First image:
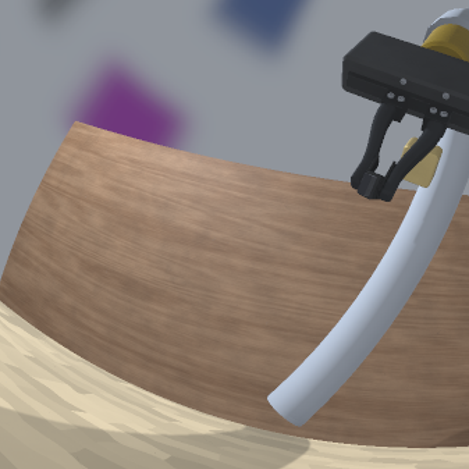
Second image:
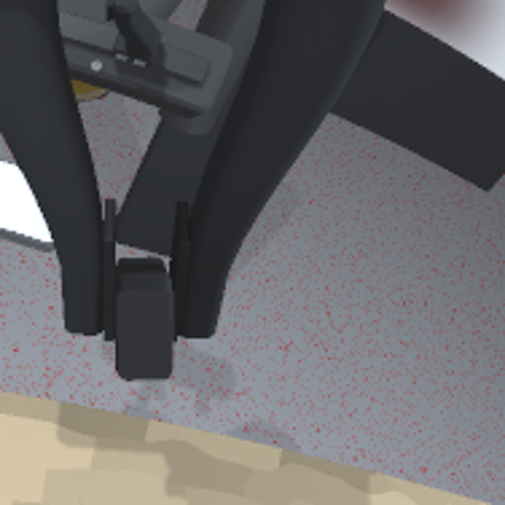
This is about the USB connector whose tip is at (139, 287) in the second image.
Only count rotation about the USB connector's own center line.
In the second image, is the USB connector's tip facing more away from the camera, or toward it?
Away
